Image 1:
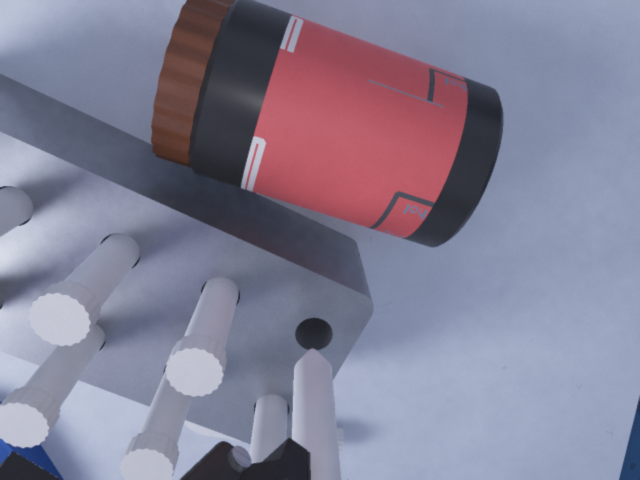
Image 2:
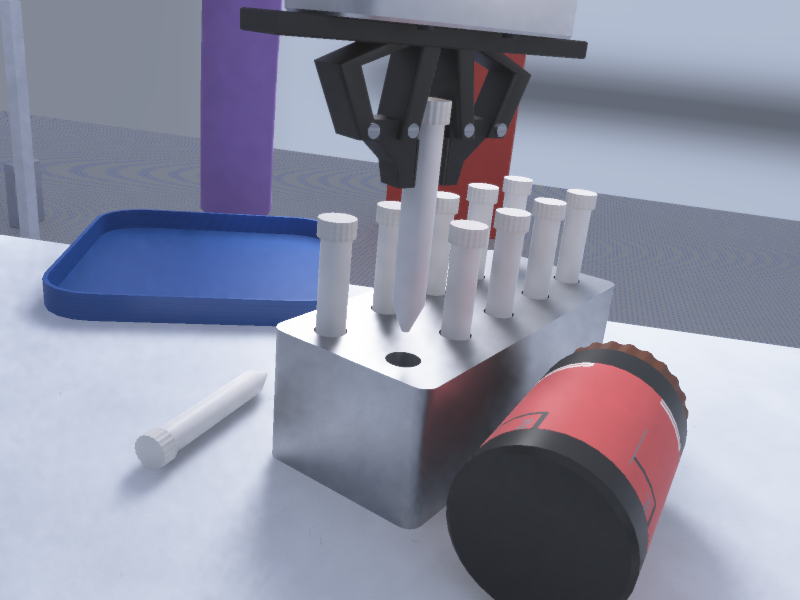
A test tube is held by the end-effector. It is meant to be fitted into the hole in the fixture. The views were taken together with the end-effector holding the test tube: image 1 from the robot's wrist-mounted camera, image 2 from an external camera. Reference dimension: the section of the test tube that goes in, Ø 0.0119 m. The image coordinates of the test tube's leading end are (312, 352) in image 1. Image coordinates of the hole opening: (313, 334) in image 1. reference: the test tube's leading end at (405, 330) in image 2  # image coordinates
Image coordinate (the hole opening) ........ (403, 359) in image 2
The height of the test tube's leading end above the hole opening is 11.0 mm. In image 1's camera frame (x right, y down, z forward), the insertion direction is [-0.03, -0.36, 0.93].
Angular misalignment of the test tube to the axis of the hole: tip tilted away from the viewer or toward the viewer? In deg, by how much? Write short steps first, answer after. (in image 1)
If it were straight, the test tube would be seen about 32° from end-on
It's seen about 32° from end-on
Its rear end leans 32 - 32 = 0°
Final answer: 0°
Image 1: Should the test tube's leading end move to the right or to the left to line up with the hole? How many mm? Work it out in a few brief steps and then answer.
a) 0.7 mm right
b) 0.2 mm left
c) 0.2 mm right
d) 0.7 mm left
Tip at (312, 352), hole at (313, 334)
Gap along the axis ≈ 11.0 mm
Pushed straight in, it lands at (312, 335)
Its miss has a component of 2.0 px to the left
Scale that way ≈ 2.84 px/mm
Offset = 2.0 / 2.84 = 0.7 mm
Final answer: a
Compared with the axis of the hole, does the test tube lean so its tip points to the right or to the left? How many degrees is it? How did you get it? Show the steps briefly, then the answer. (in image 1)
Tip at (312, 352)
50 mm back along its center line: (315, 465)
If it were straight, that would be at (315, 465)
The difference has a component of 0.0 px to the right
At about 4.11 px/mm, that's 0.0 / 4.11 = 0.0 mm
Its rear end leans asin(0.0 / 50) = 0° that way
Final answer: 0°
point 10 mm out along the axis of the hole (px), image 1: (314, 349)
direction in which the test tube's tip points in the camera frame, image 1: [-0.03, -0.36, 0.93]
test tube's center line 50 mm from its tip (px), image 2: (419, 194)
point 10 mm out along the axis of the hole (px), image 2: (405, 334)
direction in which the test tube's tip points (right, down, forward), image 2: [-0.09, 0.93, 0.35]
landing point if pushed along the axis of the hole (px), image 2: (402, 358)
